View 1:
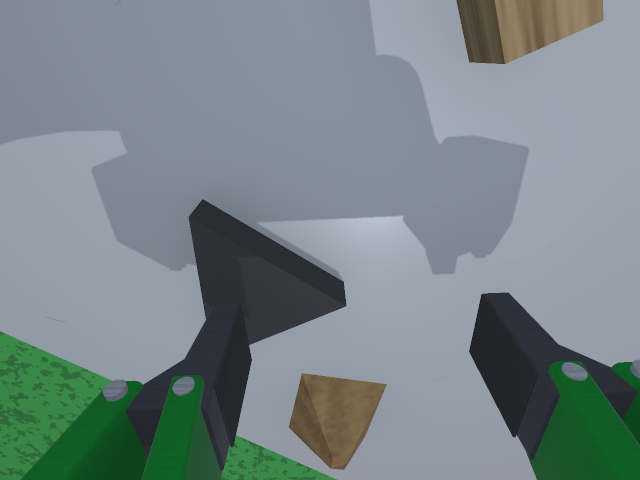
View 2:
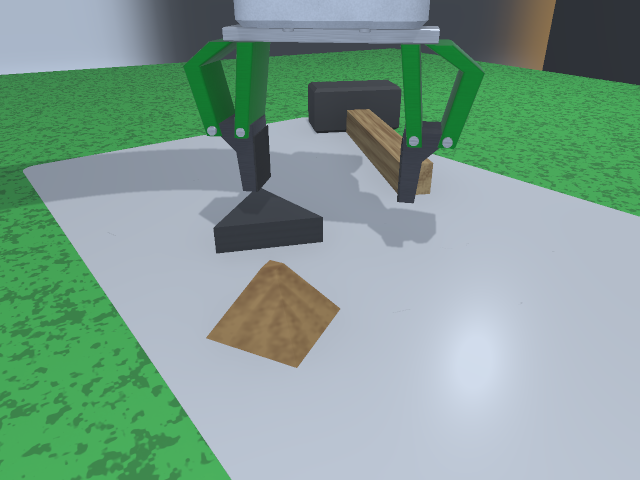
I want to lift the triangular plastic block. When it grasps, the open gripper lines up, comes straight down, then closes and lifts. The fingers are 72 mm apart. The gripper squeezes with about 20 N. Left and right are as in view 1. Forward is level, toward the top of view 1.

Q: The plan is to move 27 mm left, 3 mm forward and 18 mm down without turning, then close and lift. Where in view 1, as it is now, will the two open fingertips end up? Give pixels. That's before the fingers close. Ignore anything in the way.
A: (178, 291) and (379, 282)

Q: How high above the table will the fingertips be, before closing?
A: 13 mm

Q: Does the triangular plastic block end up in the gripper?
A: Yes
